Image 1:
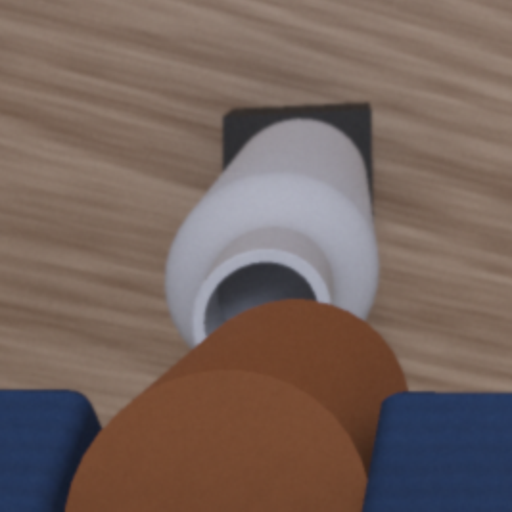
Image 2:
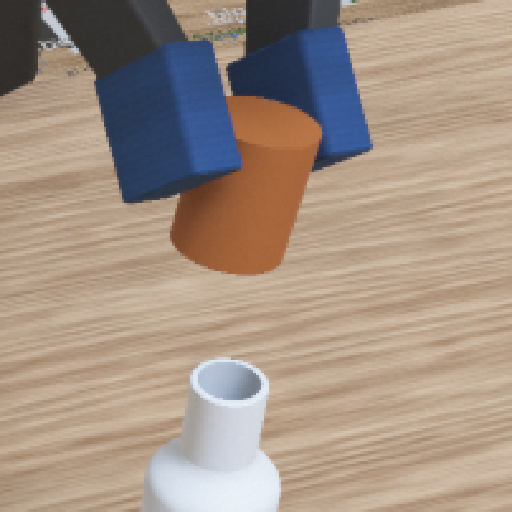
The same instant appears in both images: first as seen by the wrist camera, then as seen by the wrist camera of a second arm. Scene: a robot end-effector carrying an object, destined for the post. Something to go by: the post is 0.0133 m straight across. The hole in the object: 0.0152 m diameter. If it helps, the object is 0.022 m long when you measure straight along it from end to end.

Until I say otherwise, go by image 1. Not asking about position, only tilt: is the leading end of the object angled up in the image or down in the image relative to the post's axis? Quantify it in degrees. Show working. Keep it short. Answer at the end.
Leading end at [292, 417]
10 mm back along its center line: [264, 458]
If it were straight, that would be at [287, 458]
The difference has a component of 1.7 px up in the image
At about 14.44 px/mm, that's 1.7 / 14.44 = 0.1 mm
Its back end leans asin(0.1 / 10) = 1° that way, so its leading end points down in the image
=> 1 degree down
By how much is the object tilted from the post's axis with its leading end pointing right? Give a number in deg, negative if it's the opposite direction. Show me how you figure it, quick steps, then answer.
Leading end at [292, 417]
10 mm back along its center line: [264, 458]
If it were straight, that would be at [287, 458]
The difference has a component of 23.1 px left
At about 14.77 px/mm, that's 23.1 / 14.77 = 1.6 mm
Its back end leans asin(1.6 / 10) = 9° that way, so its leading end points right
=> 9
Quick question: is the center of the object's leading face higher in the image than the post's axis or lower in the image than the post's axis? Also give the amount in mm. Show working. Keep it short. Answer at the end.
Leading end at [292, 417], post at [262, 317]
Gap along the axis ≈ 28.4 mm
Pushed straight on, it lands at [303, 334]
Its miss has a component of 19.1 px down in the image
Scale that way ≈ 10.24 px/mm
Offset = 19.1 / 10.24 = 1.9 mm
=> 1.9 mm lower
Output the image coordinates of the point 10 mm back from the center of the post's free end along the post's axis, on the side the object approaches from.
[255, 341]
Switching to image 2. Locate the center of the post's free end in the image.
[229, 381]
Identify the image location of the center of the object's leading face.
[225, 246]
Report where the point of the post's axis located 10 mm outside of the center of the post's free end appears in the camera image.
[237, 334]
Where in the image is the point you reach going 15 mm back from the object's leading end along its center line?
[250, 164]
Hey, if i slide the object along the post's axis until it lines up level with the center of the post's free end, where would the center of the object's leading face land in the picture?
[204, 383]
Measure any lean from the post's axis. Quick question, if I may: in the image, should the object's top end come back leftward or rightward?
It should come back 7° leftward.
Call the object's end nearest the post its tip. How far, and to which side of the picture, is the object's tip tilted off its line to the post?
7° to the left
